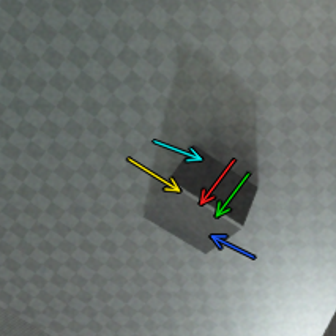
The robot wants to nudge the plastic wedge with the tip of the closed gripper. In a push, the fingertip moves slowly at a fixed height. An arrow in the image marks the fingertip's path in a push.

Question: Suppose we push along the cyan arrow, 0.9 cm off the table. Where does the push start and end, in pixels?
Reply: From (154, 141) to (200, 159)

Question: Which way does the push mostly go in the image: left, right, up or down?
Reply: right

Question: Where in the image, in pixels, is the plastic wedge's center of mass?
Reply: (201, 203)

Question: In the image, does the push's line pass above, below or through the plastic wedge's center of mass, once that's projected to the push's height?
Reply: Above it

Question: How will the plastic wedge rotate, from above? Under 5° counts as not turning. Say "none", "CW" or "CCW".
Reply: CW
